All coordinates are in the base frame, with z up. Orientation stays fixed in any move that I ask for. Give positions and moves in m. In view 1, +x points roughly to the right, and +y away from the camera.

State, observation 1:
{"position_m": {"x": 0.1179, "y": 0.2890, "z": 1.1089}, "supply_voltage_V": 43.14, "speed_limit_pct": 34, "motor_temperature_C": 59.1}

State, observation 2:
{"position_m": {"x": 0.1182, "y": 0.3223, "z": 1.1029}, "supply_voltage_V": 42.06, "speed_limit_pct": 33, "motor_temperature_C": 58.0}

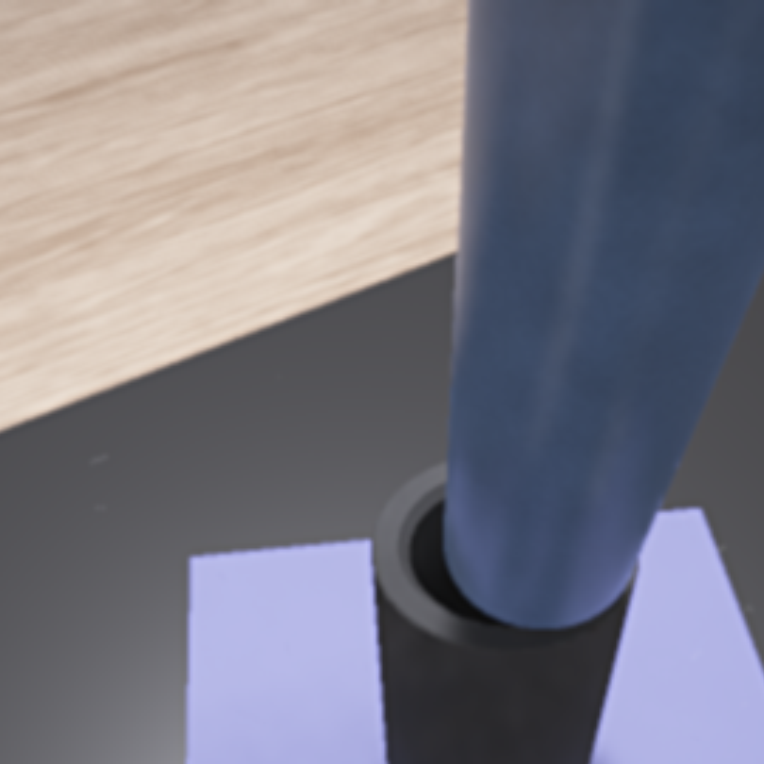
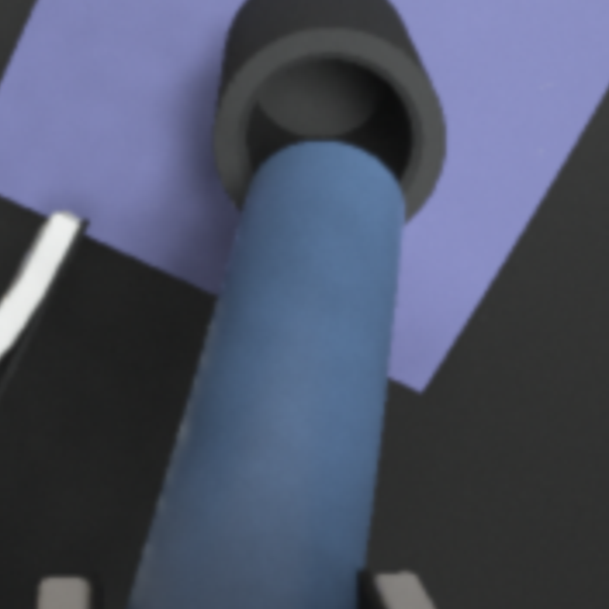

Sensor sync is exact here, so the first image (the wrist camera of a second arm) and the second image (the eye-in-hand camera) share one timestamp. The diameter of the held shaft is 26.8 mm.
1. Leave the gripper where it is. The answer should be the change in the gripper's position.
{"x": 0.0000, "y": 0.0000, "z": 0.0000}
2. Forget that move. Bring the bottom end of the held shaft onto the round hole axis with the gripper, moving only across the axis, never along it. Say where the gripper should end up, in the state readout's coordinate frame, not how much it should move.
{"x": 0.1134, "y": 0.3298, "z": 1.1029}
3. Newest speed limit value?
33%
